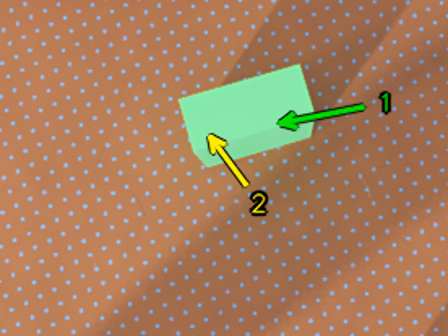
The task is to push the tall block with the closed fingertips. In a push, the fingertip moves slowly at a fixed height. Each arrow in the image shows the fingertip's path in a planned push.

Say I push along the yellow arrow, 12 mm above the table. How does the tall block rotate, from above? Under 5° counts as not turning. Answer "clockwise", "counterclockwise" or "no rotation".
clockwise
